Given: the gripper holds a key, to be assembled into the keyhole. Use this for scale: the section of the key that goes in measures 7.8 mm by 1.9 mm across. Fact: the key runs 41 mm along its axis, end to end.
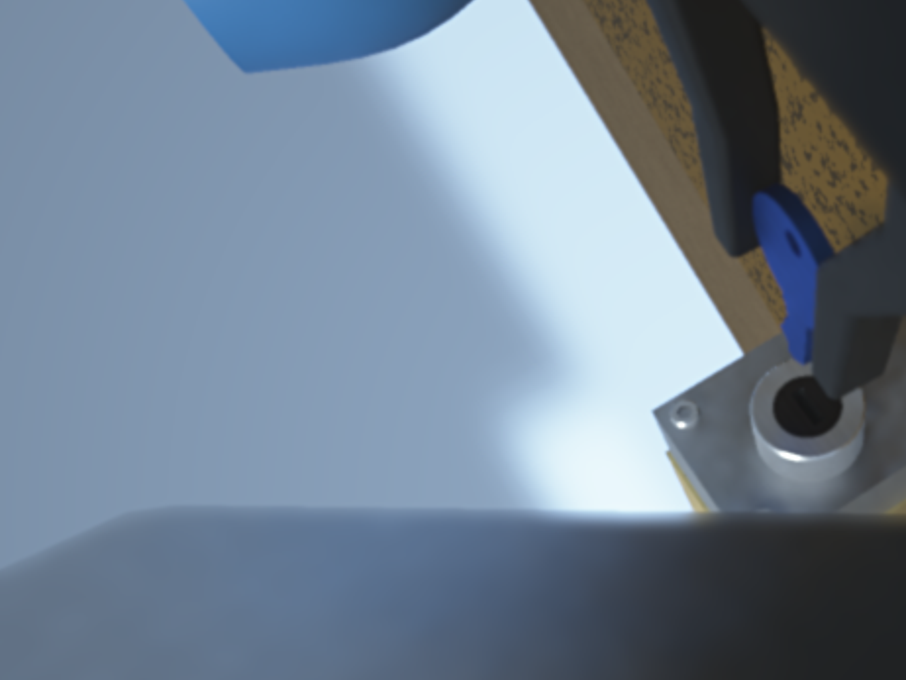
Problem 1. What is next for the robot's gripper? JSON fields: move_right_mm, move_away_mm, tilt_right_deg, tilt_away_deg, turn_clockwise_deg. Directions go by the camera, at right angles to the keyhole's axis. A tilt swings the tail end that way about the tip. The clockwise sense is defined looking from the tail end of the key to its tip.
{"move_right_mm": 1.3, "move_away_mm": -2.4, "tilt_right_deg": -3, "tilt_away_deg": 8, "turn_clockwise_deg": -2}
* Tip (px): (796, 352)
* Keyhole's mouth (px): (807, 406)
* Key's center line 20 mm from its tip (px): (799, 298)
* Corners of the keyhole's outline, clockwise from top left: (789, 394), (800, 387), (825, 418), (814, 425)
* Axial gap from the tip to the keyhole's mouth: 16.1 mm
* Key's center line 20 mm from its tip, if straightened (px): (790, 283)
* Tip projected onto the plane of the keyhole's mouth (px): (800, 396)
